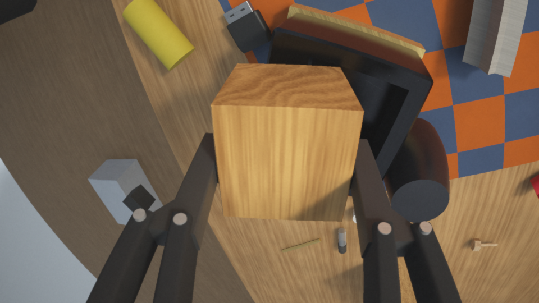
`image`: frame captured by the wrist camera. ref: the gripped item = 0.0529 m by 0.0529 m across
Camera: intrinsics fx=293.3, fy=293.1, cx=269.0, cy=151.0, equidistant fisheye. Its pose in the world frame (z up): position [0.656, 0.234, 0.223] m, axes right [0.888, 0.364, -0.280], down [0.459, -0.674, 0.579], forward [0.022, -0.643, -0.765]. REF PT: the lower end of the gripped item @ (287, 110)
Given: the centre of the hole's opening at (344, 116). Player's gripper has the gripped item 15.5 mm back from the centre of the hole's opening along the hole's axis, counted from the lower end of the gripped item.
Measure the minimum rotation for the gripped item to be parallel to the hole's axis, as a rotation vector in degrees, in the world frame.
[9, -9, 0]
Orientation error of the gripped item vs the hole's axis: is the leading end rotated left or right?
left
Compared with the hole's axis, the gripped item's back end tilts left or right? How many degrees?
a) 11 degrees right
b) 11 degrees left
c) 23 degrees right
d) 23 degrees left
a
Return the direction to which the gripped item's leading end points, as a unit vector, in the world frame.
[-0.16, -0.16, -0.97]
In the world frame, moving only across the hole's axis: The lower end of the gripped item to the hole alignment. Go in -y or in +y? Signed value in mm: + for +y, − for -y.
5.9
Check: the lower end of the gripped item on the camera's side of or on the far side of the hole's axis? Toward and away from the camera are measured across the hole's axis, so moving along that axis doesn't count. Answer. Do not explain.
camera's side
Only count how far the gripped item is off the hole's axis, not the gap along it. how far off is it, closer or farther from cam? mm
closer, 1.0 mm
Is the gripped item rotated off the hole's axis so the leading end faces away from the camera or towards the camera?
away
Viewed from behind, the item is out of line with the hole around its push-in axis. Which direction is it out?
Counterclockwise
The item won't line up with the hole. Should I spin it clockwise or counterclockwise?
Spin it 11° clockwise.
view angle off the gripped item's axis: 24 degrees
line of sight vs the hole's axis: 29 degrees
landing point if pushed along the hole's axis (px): (293, 98)
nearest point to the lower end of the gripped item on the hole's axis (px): (342, 130)
